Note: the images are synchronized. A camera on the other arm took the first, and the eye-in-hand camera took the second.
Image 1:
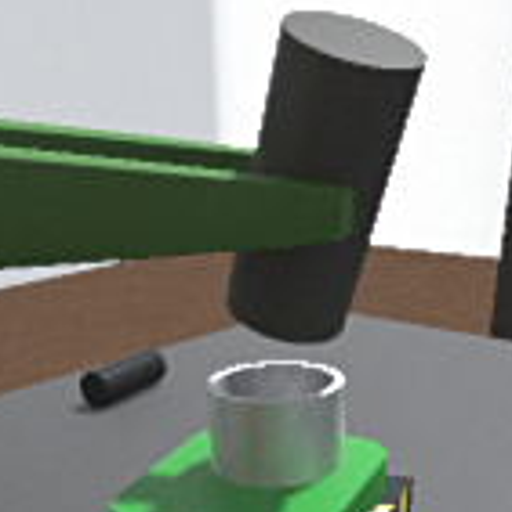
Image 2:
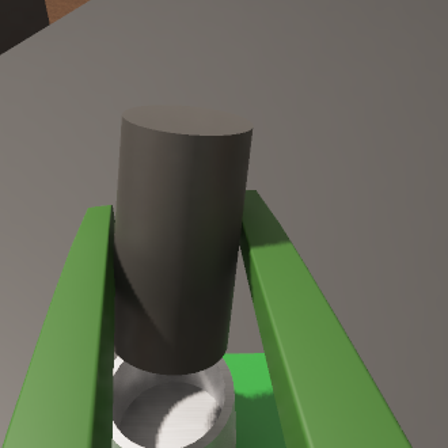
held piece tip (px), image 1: [285, 310]
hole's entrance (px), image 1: [275, 380]
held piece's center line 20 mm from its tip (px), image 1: [310, 211]
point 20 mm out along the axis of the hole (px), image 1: [274, 283]
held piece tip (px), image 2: [168, 335]
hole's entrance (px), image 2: [166, 390]
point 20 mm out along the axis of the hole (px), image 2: [158, 332]
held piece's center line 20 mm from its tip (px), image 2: [175, 250]
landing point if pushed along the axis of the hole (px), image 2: [173, 378]
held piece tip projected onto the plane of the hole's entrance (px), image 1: [285, 383]

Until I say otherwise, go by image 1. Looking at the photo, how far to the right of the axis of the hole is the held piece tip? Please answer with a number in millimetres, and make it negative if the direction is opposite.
2.2

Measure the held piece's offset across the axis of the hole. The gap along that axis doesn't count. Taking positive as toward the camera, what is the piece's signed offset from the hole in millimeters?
+2.5 mm

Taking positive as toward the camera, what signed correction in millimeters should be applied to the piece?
-2.5 mm

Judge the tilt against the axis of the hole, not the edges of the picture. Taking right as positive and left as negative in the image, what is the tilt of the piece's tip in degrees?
-14°

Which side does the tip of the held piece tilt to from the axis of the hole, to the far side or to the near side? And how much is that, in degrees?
15° to the far side

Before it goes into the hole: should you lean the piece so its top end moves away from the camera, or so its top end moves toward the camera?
away

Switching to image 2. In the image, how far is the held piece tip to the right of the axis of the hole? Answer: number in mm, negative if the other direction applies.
2.0

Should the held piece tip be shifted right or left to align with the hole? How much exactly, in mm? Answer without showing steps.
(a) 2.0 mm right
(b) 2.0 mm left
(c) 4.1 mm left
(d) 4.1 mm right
b

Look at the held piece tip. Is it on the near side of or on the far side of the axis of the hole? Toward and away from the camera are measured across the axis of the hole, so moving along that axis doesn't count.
far side
